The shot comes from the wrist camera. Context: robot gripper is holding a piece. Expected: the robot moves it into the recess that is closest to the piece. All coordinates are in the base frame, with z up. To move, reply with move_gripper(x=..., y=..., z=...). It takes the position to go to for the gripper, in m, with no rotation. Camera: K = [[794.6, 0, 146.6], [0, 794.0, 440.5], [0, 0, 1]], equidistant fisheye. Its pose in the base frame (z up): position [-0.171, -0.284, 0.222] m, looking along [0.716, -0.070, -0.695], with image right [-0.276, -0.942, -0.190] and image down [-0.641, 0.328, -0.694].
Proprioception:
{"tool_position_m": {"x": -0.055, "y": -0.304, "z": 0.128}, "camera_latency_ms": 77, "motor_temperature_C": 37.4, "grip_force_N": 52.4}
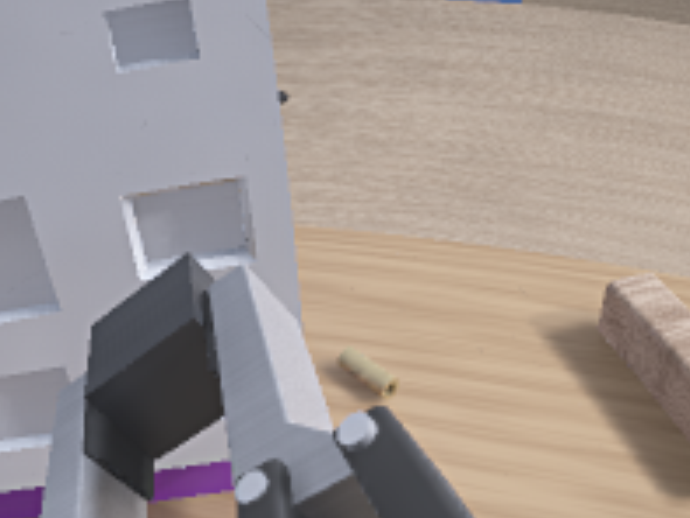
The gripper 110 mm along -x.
move_gripper(x=-0.165, y=-0.304, z=0.128)
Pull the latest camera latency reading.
77 ms
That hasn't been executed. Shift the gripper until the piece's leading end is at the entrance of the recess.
move_gripper(x=-0.016, y=-0.321, z=0.125)
